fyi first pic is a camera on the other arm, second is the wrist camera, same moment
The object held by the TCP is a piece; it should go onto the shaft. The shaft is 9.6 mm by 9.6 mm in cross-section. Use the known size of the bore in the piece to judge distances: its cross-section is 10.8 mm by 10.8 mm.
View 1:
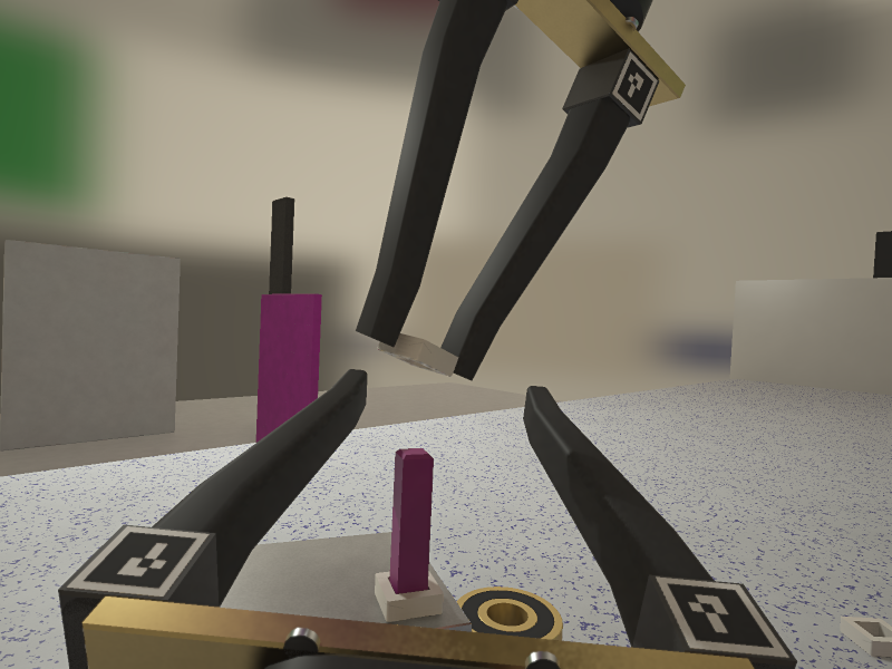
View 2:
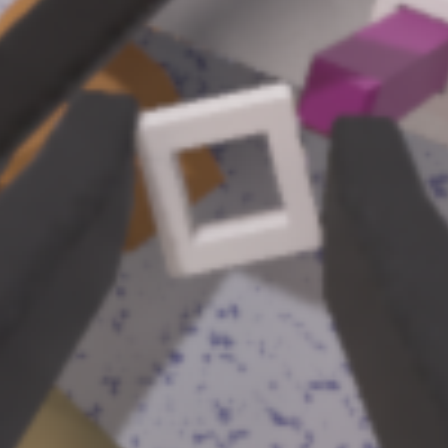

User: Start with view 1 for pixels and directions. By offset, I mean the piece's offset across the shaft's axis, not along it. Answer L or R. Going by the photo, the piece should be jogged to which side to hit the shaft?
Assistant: R
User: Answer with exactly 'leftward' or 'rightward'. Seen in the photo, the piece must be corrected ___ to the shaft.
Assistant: rightward
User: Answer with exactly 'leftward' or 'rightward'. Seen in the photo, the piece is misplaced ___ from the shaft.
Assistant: leftward
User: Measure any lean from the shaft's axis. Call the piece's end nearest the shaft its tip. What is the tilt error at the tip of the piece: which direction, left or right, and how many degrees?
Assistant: Left, 18°
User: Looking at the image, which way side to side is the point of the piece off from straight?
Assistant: Left
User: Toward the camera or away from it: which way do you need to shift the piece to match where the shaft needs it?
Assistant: Away
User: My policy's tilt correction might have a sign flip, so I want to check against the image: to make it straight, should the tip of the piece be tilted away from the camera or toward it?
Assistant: The tip should be tilted away from the camera.
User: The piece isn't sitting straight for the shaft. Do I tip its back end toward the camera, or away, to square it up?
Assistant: Toward
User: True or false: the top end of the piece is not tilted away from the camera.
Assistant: False
